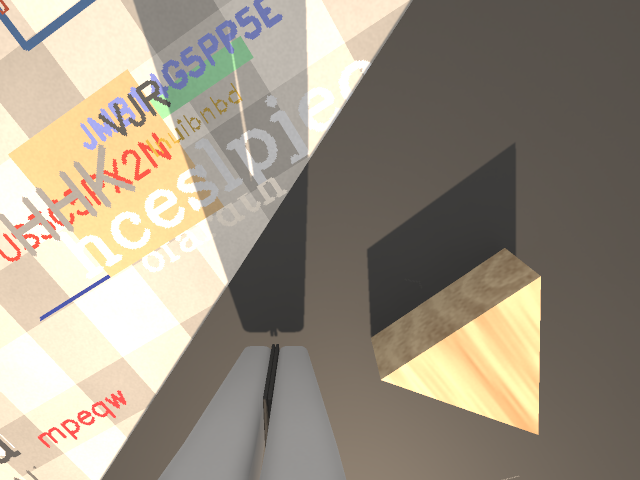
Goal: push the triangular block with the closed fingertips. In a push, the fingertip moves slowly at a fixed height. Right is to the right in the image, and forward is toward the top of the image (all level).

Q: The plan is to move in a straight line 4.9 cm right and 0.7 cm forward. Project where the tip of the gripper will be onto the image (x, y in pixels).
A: (465, 342)

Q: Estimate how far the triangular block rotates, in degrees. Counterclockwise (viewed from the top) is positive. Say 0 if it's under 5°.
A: 0

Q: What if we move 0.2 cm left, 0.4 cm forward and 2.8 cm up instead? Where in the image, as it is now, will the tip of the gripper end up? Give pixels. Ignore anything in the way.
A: (255, 432)

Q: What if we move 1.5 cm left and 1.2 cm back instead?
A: (224, 404)
